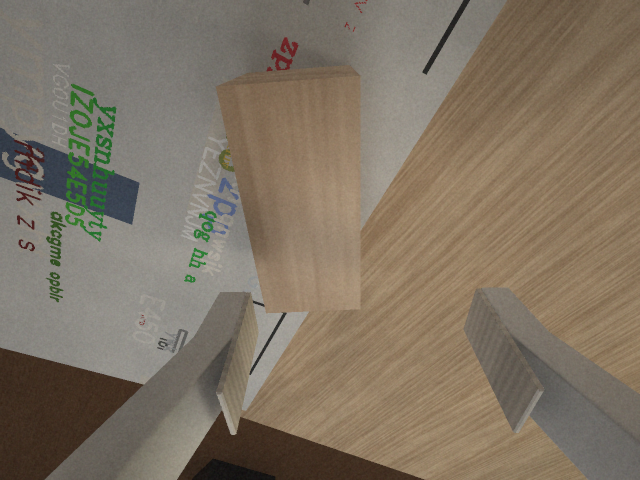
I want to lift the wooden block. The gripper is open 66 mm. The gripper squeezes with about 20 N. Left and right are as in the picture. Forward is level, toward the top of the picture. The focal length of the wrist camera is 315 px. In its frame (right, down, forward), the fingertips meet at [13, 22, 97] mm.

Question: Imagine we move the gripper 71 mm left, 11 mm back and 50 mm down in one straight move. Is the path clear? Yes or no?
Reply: No

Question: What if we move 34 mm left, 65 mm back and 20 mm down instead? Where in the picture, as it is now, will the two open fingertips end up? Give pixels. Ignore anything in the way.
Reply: [207, 379] and [346, 377]
